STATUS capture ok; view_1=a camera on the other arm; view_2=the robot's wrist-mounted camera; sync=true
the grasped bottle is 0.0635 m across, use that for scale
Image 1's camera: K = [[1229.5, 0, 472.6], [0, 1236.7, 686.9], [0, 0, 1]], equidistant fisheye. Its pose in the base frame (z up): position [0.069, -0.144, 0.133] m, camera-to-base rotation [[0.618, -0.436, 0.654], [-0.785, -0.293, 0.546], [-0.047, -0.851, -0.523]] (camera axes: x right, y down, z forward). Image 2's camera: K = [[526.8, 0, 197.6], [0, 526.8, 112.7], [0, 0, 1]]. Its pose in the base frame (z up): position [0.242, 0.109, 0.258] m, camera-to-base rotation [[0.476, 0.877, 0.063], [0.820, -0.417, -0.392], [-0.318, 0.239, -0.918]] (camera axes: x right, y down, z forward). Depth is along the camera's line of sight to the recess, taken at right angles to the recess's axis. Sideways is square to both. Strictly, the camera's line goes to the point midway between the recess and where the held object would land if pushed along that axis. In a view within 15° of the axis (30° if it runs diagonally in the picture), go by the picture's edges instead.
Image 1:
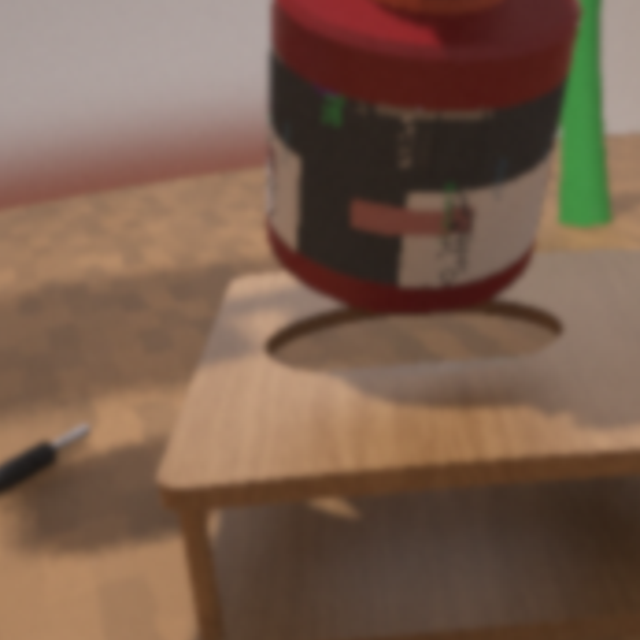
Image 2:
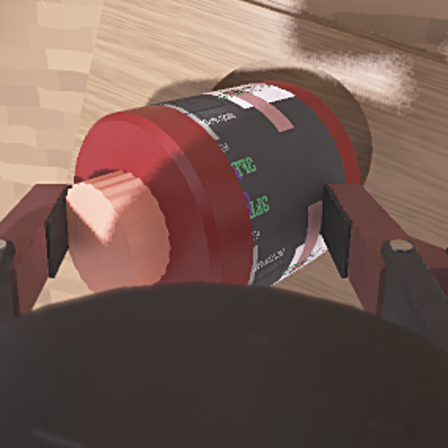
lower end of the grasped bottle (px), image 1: [399, 235]
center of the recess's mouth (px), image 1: [413, 332]
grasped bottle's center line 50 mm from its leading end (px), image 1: [420, 51]
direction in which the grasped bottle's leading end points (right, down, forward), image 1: [-0.13, 0.54, 0.83]
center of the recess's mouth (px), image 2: [278, 147]
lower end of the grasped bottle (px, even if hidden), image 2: [282, 167]
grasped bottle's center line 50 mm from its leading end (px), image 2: [179, 208]
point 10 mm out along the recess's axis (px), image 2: [273, 155]
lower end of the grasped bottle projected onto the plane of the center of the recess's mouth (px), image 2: [292, 148]
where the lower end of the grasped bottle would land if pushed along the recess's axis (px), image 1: [406, 326]
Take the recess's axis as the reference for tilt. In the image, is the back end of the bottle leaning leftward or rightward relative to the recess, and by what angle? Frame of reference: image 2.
Leftward, 25°
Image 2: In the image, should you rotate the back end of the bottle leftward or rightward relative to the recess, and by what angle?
Rightward, 25°
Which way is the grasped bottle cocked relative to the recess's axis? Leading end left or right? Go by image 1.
left
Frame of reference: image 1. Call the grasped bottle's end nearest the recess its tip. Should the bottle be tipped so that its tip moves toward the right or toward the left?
Its tip should move toward the right.
